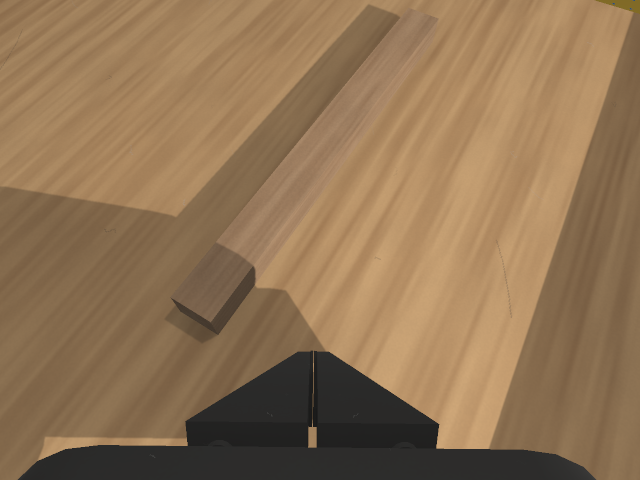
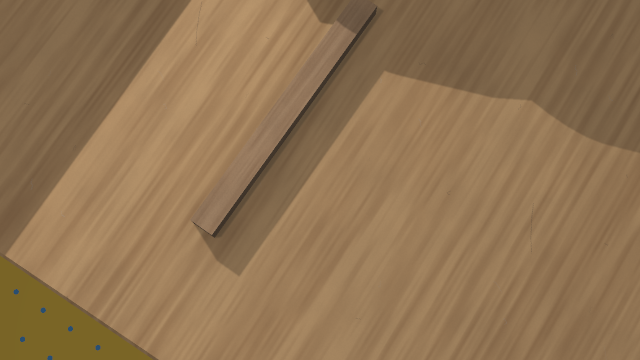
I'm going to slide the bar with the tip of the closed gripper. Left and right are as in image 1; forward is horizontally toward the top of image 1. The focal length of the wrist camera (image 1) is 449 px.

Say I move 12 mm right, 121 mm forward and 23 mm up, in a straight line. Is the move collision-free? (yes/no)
yes

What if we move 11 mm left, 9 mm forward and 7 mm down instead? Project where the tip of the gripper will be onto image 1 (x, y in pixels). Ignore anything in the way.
[281, 336]

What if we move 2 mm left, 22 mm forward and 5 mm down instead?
[307, 299]

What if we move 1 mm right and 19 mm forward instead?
[315, 302]

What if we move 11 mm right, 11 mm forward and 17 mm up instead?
[353, 304]
